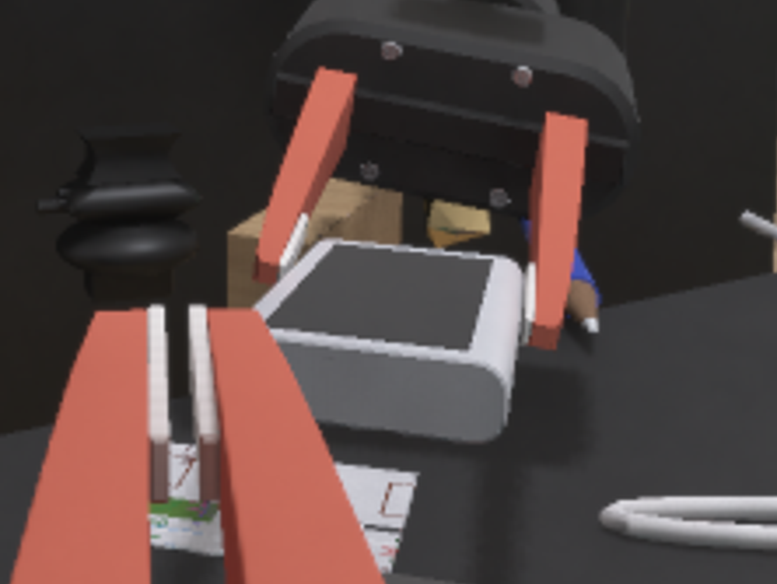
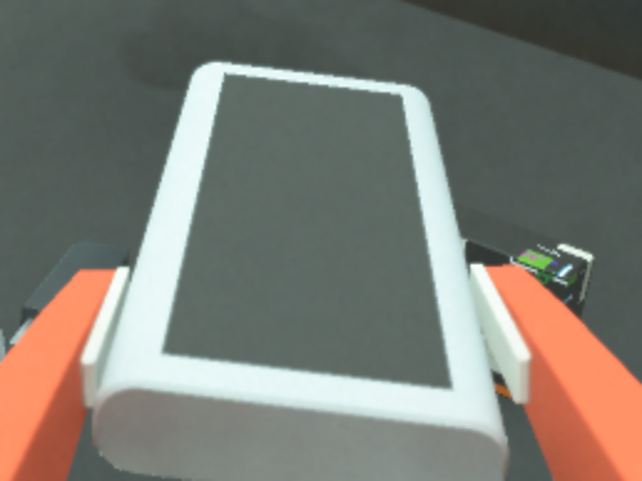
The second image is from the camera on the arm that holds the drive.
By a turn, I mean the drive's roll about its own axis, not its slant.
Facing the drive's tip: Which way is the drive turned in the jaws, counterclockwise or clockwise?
counterclockwise
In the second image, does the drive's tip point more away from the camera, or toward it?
away
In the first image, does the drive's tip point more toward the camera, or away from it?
toward
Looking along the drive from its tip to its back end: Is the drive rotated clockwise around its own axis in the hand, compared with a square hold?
no
